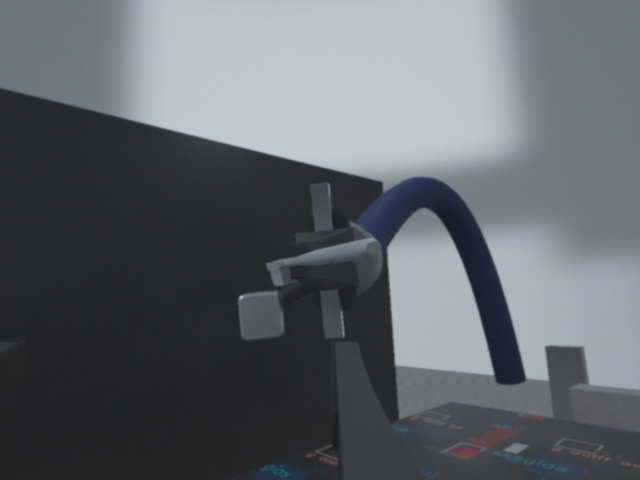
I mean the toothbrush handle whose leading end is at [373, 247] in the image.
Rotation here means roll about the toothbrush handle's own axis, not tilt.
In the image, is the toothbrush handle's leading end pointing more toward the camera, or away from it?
Toward

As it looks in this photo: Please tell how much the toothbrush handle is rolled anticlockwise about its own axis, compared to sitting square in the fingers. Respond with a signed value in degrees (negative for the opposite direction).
9

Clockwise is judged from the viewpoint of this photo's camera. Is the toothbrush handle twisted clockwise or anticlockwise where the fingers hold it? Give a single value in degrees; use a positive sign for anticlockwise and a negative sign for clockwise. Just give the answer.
9
